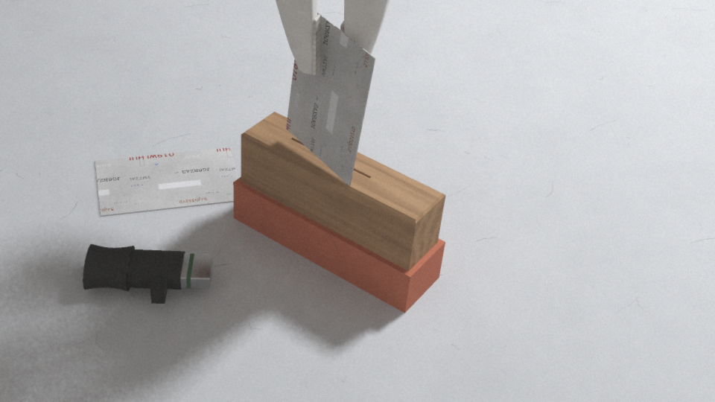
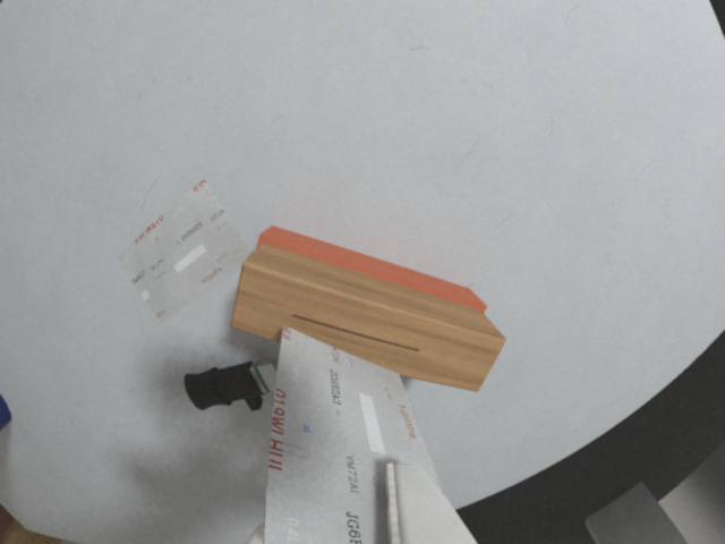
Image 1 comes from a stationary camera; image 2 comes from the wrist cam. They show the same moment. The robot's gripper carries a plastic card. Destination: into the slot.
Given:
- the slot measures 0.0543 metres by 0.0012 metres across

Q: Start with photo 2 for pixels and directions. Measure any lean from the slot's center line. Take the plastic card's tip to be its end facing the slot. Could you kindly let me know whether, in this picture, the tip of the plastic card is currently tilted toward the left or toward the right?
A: The tip is tilted toward the left.
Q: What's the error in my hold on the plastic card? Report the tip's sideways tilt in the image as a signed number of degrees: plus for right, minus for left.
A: -5.4°
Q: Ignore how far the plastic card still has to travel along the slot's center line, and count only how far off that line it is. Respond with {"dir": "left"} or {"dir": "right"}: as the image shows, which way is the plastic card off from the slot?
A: {"dir": "left"}
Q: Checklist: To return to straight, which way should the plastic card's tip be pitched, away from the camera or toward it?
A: The tip should be pitched 4.4° away from the camera.
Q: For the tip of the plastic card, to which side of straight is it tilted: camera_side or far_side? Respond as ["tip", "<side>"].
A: ["tip", "camera_side"]
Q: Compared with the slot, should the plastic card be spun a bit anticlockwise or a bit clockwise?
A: anticlockwise
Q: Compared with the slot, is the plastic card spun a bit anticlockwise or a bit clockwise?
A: clockwise
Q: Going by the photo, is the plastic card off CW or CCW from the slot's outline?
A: It's off 12.4° CW.
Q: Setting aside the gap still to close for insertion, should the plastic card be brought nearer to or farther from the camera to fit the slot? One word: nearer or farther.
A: nearer
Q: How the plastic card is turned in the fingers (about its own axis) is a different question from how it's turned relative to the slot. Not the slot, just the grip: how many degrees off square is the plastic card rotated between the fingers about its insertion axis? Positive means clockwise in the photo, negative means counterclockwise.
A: 31.1°
